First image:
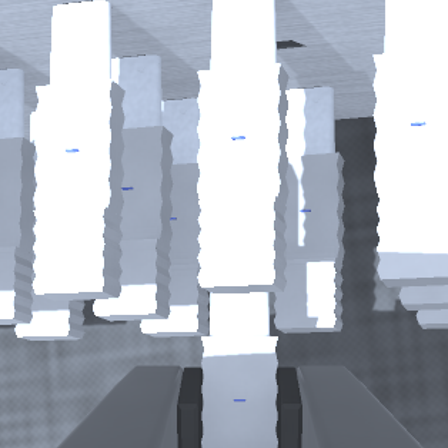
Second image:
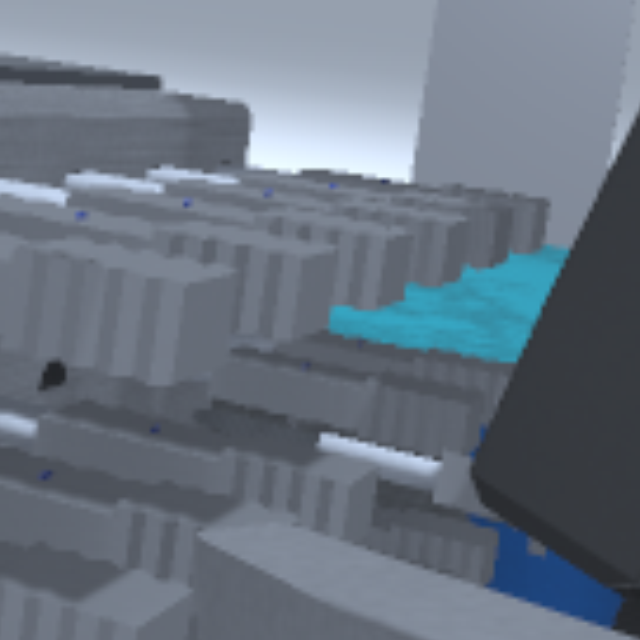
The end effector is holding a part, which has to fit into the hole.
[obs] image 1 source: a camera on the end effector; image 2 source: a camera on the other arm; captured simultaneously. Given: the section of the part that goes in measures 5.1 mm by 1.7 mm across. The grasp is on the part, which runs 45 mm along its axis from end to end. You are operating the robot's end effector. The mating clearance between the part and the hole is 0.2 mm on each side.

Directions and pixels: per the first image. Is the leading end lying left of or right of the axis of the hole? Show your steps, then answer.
Leading end at x=239, y=169, hole at x=279, y=45
Gap along the axis ≈ 15.7 mm
Pushed straight in, it lands at x=240, y=47
Its miss has a component of 39.8 px left
Scale that way ≈ 7.92 px/mm
Offset = 39.8 / 7.92 = 5.0 mm
So: Left
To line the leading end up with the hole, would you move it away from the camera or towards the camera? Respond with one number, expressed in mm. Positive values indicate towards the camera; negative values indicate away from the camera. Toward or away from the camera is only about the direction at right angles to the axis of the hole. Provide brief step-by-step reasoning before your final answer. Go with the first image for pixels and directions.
The first image: leading end at x=239, y=169, hole at x=279, y=45
The second image: leading end at x=196, y=415, hole at x=53, y=374
Let g be the gap along the axis, d the offset away from the first image's camera, and s the offset to the right in the first image
s ≈ -5.0 mm
In the first image it looks 14.9 mm out along the axis: 0.93 g + 0.36 d + 0.01 s = 14.9
In the second image it looks 0.5 mm across the axis (down is positive): 1.0 d + 0.03 s = 0.5
Solving: g = 15.8 mm, d = 0.6 mm
So: 0.6
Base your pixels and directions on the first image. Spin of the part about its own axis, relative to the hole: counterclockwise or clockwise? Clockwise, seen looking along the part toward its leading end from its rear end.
Clockwise
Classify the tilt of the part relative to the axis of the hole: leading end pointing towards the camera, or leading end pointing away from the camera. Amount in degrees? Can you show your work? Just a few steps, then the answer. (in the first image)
If it were straight, the part would be seen about 75° from end-on
It's seen about 76° from end-on
Its rear end leans 76 - 75 = 1° away from the camera, so its leading end points towards the camera
So: 1° towards
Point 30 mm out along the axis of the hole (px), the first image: x=279, y=281
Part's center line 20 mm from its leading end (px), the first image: x=239, y=328
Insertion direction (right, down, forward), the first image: [0.00, -1.00, 0.08]
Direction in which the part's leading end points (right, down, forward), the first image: [0.00, -1.00, 0.06]
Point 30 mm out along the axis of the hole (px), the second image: x=378, y=452
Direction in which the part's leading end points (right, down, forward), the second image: [-0.87, -0.16, 0.47]
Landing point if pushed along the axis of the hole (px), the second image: x=30, y=375
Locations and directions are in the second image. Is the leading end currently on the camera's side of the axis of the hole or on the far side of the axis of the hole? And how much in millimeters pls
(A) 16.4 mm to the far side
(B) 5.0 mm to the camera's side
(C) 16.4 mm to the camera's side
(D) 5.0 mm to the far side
B
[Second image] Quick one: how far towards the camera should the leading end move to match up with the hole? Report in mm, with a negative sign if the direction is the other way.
-5.0
